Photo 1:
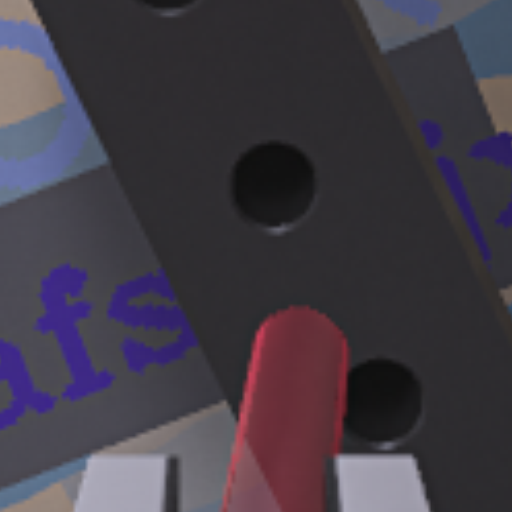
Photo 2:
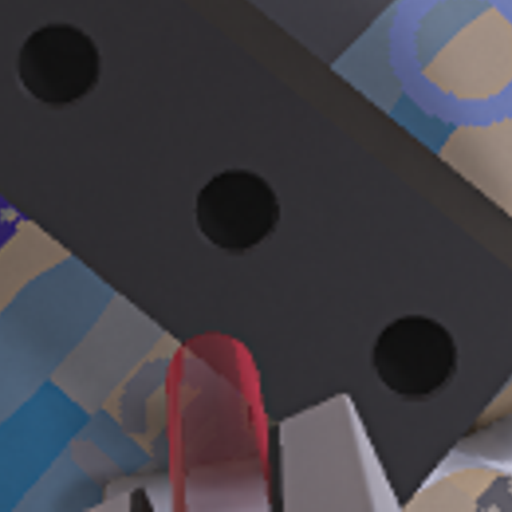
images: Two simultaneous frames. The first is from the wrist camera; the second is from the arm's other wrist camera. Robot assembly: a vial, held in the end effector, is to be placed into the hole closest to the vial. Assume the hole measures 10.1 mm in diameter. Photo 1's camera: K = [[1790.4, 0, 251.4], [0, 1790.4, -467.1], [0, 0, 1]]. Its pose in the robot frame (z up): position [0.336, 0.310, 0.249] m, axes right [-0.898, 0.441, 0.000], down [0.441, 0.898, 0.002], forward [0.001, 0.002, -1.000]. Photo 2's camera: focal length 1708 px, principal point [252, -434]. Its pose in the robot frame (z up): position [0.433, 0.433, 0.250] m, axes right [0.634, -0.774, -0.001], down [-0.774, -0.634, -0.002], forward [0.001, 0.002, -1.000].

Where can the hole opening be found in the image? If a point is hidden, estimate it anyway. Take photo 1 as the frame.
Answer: [274, 187]

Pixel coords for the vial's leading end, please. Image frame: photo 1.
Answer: [301, 349]

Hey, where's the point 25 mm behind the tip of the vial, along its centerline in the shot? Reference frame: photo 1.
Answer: [279, 504]

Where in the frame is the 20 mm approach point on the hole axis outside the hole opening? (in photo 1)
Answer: [276, 253]

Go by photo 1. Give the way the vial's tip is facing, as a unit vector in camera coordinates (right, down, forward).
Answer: [0.10, -0.07, 0.99]

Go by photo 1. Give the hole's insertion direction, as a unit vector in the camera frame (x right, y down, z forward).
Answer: [0.00, 0.00, 1.00]

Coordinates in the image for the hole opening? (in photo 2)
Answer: [235, 212]

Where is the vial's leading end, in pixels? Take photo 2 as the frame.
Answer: [211, 376]

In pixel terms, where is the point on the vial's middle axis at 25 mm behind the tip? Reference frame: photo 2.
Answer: [223, 481]

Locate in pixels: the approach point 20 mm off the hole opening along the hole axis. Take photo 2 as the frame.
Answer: [233, 277]

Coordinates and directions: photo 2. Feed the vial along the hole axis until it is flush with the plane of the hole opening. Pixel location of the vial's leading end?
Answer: [219, 218]

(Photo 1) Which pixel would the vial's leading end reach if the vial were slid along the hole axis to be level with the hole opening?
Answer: [292, 188]

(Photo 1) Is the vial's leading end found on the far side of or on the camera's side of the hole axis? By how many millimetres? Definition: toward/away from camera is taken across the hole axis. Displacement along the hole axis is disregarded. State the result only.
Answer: 0 mm

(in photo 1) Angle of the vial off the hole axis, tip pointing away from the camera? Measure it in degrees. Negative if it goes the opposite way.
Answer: -3

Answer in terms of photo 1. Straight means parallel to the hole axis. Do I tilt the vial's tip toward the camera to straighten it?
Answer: No.
